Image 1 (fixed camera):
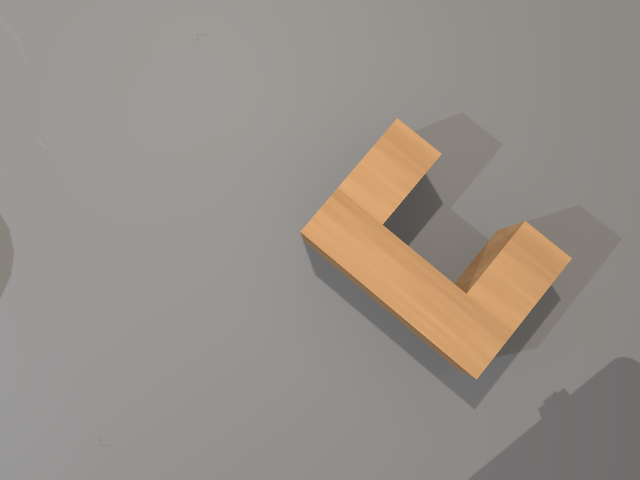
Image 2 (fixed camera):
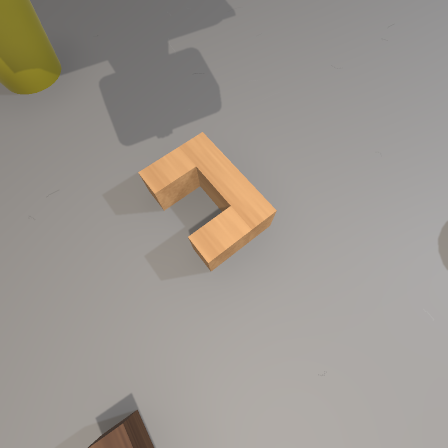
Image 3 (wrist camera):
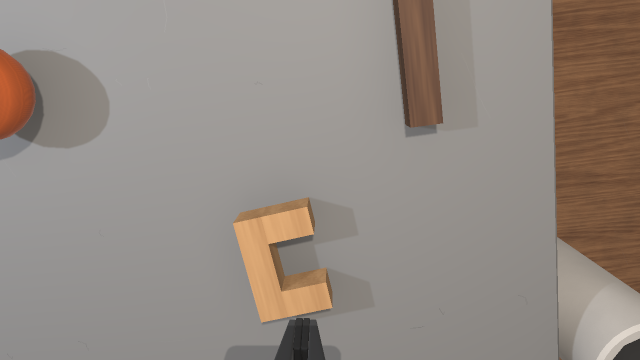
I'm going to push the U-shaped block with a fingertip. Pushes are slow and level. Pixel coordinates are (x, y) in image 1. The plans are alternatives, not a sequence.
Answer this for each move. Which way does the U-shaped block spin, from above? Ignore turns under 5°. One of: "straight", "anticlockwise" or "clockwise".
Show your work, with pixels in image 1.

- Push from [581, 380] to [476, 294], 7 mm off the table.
Center of mass: [419, 257]
Looking along the push, its line passes 4 mm right of the center of mass.
That leaves almost no lever to turn it.
Answer: straight

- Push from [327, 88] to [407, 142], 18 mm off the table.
Center of mass: [419, 257]
Looking along the push, its line passes 32 mm left of the center of mass.
Pushing on the left turns it clockwise.
Answer: clockwise

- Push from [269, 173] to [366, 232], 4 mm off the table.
Center of mass: [419, 257]
Looking along the push, its line passes 1 mm right of the center of mass.
That leaves almost no lever to turn it.
Answer: straight

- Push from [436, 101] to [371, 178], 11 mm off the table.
Center of mass: [419, 257]
Looking along the push, its line passes 33 mm right of the center of mass.
Pushing on the right turns it counterclockwise.
Answer: anticlockwise

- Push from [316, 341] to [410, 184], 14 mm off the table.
Center of mass: [419, 257]
Looking along the push, its line passes 17 mm left of the center of mass.
Pushing on the left turns it clockwise.
Answer: clockwise

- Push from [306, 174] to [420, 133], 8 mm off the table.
Center of mass: [419, 257]
Looking along the push, its line passes 46 mm left of the center of mass.
Pushing on the left turns it clockwise.
Answer: clockwise

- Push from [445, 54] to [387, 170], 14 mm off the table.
Center of mass: [419, 257]
Looking along the push, its line passes 25 mm right of the center of mass.
Pushing on the right turns it counterclockwise.
Answer: anticlockwise

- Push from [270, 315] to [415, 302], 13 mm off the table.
Center of mass: [419, 257]
Looking along the push, its line passes 17 mm right of the center of mass.
Pushing on the right turns it counterclockwise.
Answer: anticlockwise
